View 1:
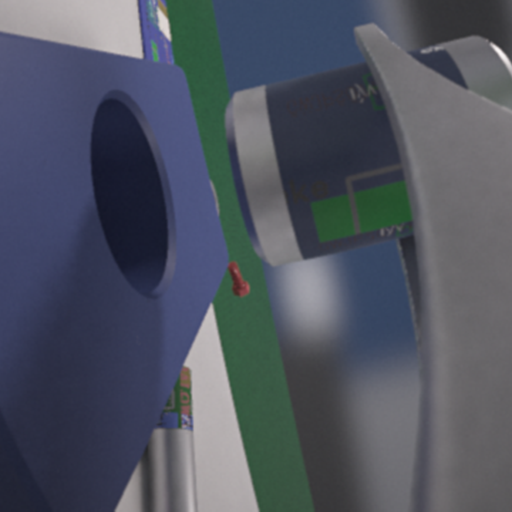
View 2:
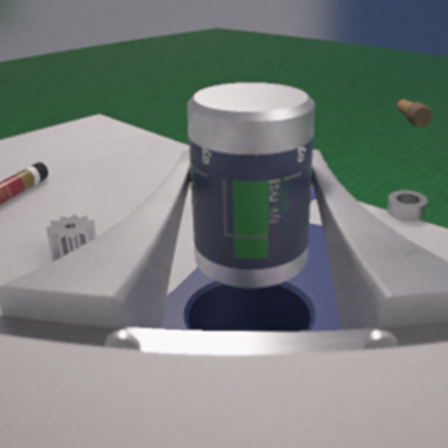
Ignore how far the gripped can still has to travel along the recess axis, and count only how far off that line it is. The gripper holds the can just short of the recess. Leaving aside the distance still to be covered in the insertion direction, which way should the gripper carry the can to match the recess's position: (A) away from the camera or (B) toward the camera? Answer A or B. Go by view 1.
A
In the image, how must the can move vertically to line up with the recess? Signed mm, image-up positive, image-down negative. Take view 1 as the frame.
+1.8 mm
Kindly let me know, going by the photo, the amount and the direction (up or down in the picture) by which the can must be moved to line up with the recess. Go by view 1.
Up, 1.8 mm
